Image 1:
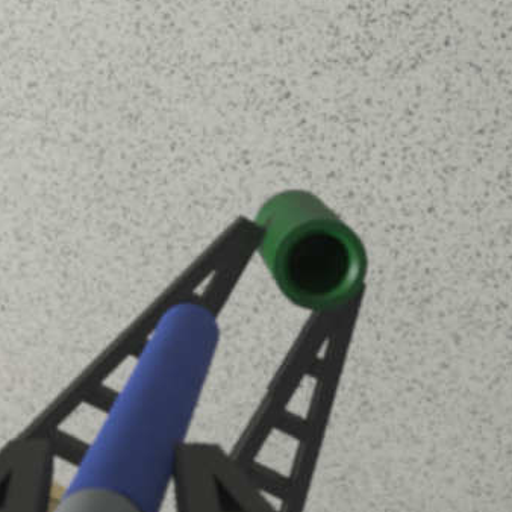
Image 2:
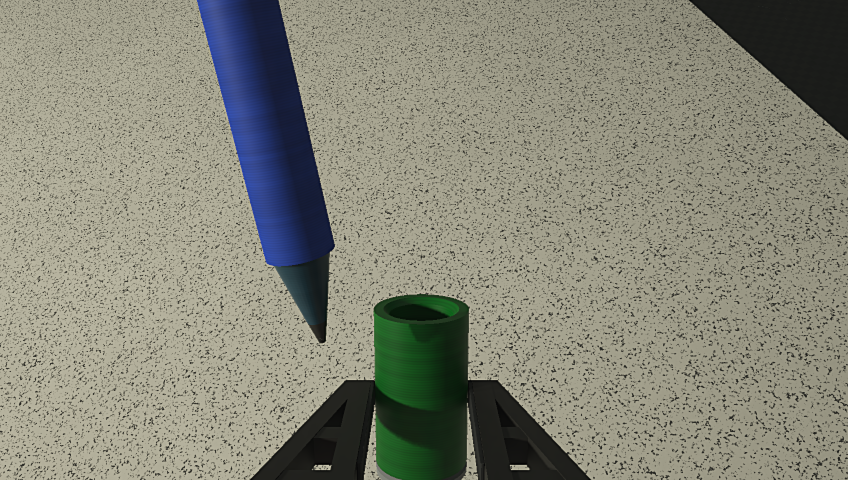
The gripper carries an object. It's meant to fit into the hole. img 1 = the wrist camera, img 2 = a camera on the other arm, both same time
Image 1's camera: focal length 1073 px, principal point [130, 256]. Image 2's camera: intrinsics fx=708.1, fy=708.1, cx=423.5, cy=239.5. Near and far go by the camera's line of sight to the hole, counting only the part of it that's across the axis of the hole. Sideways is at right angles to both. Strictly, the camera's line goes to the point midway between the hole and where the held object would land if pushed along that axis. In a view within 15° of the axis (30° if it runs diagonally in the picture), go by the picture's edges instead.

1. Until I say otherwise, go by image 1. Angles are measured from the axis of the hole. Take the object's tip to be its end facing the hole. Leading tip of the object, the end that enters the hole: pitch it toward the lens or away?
Toward the lens

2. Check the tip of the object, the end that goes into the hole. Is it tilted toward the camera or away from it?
Away from it

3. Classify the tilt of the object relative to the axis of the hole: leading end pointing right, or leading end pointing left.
right

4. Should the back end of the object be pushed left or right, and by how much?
Right, 10°

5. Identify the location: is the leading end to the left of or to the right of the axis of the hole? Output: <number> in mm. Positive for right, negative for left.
-21.9

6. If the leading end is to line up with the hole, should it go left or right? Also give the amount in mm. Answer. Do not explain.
right, 21.9 mm
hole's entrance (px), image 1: [320, 265]
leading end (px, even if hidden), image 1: [199, 309]
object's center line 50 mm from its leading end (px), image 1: [152, 415]
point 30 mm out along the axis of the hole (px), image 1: [359, 315]
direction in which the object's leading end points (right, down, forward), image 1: [0.18, -0.22, 0.96]
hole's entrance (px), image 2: [421, 308]
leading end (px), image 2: [322, 341]
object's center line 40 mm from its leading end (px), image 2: [255, 68]
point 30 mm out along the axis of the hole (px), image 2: [421, 130]
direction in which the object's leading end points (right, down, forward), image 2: [0.18, 0.94, 0.31]
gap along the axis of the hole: 0.2 mm
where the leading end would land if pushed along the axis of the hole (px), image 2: [322, 343]
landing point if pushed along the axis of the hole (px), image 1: [199, 309]

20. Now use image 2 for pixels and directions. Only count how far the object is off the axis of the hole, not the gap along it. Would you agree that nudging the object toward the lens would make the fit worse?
Yes

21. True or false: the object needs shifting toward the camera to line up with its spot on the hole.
False
